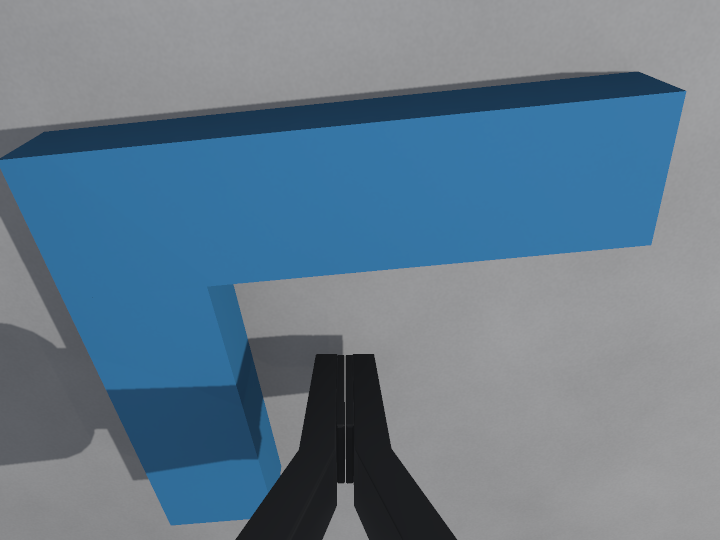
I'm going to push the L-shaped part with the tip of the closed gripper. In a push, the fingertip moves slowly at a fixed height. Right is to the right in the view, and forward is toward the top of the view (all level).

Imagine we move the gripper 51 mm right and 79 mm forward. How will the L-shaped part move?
It slides, and turns counterclockwise by about 25° (seen from above).

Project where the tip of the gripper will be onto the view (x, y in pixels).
[636, 34]
